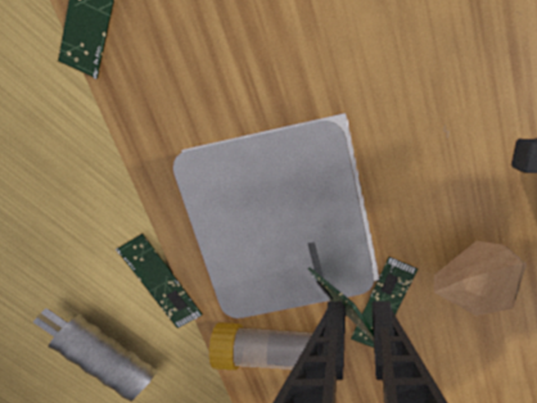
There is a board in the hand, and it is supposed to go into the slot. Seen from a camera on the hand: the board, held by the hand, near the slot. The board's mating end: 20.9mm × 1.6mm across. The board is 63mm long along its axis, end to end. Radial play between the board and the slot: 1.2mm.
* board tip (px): [320, 283]
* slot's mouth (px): [316, 264]
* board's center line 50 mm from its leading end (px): [354, 314]
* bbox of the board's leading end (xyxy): [307, 266, 332, 300]
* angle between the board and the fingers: 25 degrees
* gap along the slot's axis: 6 mm
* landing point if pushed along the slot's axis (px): [321, 279]

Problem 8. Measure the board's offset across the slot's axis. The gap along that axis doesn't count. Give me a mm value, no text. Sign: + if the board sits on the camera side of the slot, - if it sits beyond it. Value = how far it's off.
-7

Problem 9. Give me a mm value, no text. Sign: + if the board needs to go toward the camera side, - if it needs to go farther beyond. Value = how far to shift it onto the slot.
7

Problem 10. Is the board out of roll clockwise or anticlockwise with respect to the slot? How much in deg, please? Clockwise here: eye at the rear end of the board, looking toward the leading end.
anticlockwise, 20 degrees

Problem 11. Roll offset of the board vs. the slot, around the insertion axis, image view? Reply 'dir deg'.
ccw 20

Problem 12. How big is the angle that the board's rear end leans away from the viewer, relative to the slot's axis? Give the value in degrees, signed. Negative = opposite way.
-11

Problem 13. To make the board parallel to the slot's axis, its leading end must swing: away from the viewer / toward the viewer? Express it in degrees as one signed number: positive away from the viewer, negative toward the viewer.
-11

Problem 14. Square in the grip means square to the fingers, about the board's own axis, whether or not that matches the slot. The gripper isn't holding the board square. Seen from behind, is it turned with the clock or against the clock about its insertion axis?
It's turned against the clock.

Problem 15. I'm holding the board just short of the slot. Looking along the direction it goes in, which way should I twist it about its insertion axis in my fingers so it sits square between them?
Clockwise

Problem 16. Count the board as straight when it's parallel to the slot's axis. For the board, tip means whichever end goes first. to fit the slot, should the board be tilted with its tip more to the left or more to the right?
right
